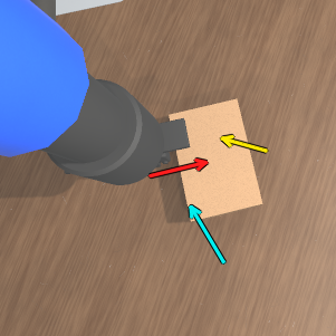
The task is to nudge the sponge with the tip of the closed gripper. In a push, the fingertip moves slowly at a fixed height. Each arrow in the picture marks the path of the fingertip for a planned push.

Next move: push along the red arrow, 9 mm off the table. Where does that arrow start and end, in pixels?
From [150, 175] to [205, 162]

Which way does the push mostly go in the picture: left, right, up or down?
right

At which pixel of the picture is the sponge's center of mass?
[216, 160]

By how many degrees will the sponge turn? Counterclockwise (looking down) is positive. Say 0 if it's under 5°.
0
